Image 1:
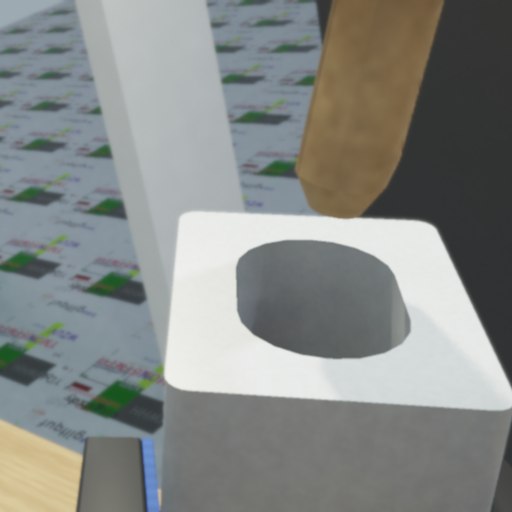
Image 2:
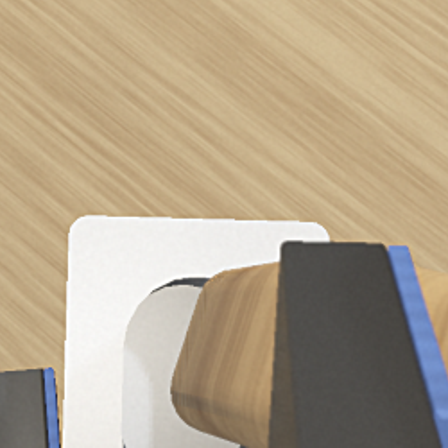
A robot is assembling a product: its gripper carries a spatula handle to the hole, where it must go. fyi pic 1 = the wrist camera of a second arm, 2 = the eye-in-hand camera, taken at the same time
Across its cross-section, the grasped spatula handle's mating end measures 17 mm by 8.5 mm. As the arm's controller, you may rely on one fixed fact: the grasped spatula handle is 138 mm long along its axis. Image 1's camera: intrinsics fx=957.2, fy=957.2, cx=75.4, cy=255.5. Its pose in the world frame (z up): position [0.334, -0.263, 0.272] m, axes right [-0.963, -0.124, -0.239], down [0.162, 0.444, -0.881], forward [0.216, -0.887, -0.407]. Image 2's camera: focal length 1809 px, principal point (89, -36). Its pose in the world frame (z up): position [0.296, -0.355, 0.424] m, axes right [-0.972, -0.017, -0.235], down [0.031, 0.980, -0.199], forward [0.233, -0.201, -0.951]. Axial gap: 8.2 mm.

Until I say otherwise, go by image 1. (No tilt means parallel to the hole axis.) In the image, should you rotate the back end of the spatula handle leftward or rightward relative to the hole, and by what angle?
Leftward, 7°

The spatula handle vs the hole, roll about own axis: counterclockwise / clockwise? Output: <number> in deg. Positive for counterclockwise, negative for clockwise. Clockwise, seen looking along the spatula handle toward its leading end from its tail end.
-18

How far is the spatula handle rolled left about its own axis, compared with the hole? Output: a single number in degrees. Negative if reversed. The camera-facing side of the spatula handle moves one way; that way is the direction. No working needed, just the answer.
18

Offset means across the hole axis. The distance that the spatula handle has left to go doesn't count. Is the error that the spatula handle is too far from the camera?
Yes
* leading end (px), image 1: (339, 199)
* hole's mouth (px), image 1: (318, 292)
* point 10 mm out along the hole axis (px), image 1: (328, 199)
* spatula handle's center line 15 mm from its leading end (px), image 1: (376, 51)
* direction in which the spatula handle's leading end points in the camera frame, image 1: [-0.10, 0.88, 0.46]
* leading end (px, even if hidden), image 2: (217, 349)
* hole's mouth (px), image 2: (196, 391)
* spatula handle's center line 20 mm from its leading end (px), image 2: (255, 352)
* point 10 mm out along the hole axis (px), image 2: (201, 394)
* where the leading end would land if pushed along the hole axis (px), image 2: (212, 349)
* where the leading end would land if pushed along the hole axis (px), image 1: (331, 272)

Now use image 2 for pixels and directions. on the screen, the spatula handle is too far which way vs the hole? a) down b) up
b
